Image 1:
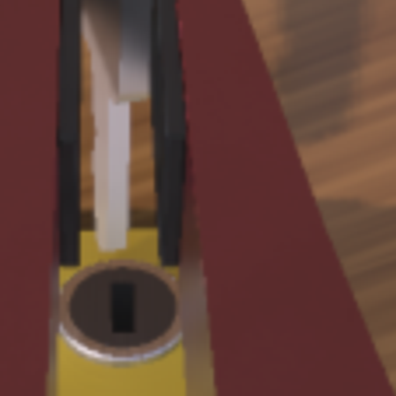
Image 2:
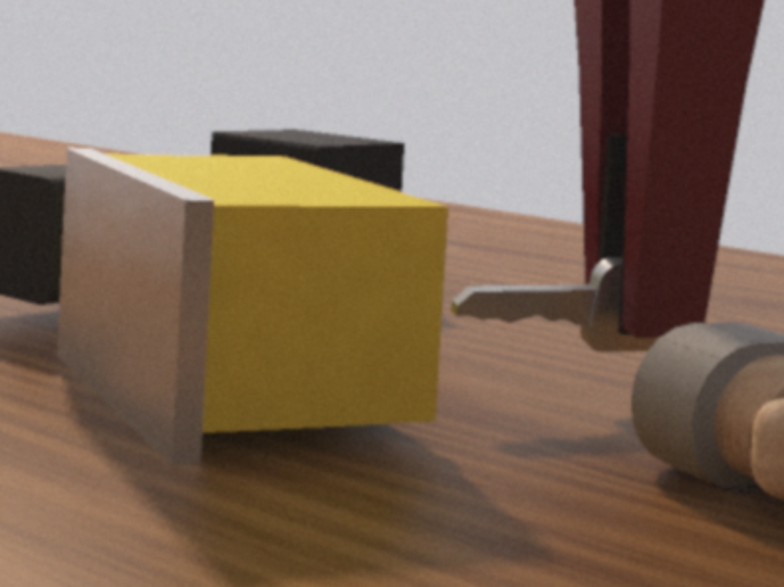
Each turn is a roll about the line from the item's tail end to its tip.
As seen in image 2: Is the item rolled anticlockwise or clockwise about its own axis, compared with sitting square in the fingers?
Clockwise
